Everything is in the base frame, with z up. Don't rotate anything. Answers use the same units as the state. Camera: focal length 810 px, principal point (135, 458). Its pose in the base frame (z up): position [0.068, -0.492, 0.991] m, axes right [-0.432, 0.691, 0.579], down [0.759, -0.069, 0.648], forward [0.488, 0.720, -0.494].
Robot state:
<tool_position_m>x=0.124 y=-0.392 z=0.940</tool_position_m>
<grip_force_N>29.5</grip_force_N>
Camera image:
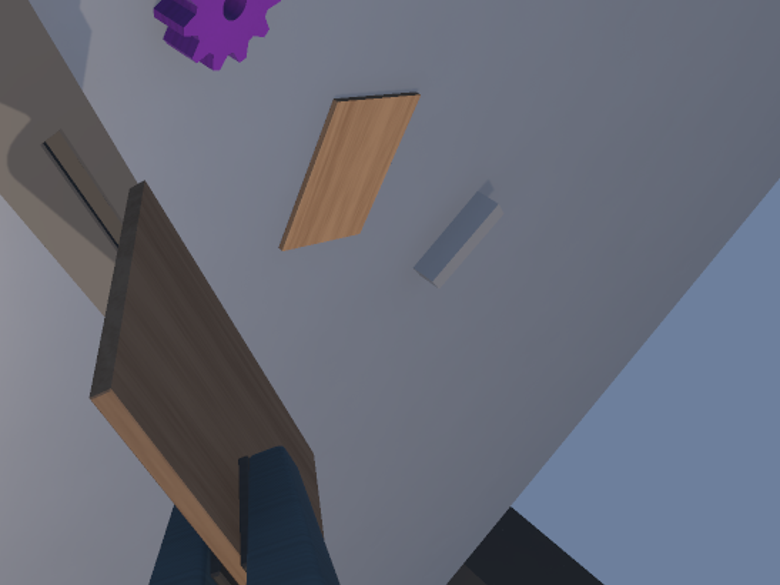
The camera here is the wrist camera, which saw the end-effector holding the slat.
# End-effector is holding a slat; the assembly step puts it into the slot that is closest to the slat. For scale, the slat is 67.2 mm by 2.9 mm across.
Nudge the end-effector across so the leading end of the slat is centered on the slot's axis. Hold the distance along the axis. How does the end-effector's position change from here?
x=0.008 y=-0.001 z=-0.001
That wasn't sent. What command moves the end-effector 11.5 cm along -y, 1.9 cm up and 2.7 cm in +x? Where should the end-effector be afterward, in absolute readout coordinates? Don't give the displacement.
x=0.151 y=-0.507 z=0.959
